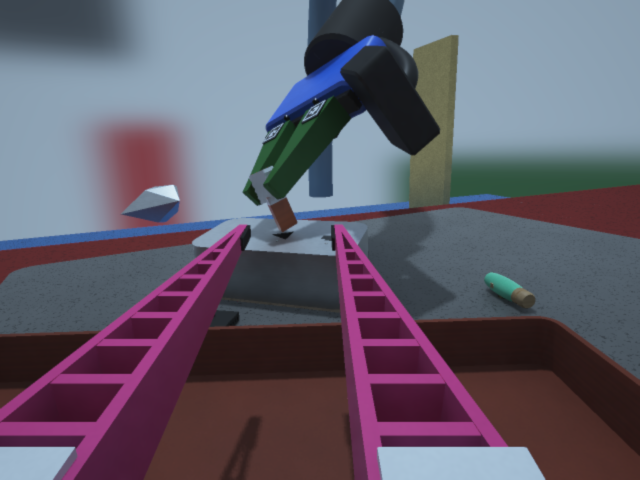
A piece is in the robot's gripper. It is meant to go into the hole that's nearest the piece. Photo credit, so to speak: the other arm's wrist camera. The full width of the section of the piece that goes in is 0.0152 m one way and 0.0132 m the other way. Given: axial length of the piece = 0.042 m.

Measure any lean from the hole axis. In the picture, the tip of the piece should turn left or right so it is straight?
left

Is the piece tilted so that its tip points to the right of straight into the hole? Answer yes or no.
yes

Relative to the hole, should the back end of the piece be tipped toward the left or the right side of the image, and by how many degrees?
Toward the right side, 18 degrees

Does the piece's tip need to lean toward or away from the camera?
It needs to lean away from the camera.

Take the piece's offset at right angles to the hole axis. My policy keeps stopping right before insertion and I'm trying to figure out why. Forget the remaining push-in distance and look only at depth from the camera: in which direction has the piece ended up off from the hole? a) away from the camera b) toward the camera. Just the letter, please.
a

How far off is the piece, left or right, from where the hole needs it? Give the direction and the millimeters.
2.3 mm right

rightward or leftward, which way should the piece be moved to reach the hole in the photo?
leftward

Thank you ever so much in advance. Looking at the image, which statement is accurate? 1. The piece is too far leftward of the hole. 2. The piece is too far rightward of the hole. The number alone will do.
2
